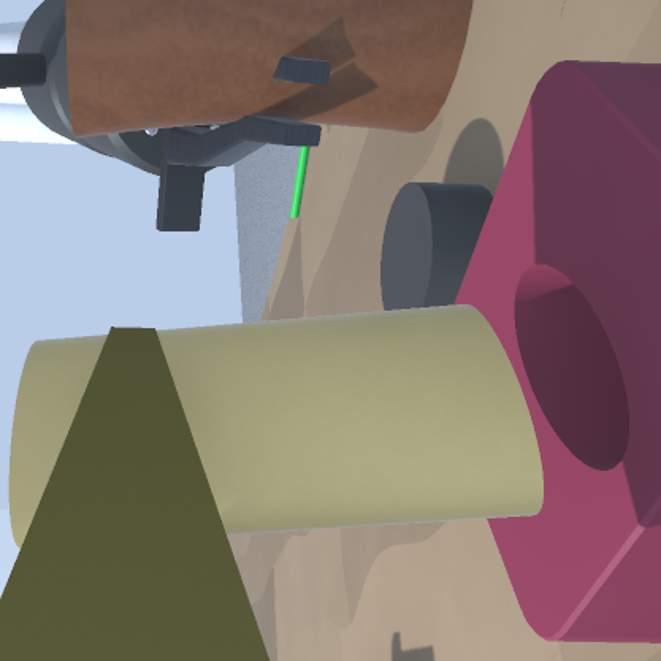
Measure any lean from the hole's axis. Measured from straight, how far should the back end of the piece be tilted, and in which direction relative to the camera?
6°, toward the camera
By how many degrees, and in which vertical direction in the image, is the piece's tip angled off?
6° up
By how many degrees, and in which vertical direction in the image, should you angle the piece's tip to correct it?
6° down
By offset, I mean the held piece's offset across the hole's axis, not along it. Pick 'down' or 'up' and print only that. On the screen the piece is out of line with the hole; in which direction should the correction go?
up
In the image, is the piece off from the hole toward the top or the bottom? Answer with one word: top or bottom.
bottom
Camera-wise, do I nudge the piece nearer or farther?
farther
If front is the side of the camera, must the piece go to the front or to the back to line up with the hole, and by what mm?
To the back, 5.3 mm.
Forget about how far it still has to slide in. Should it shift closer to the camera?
No
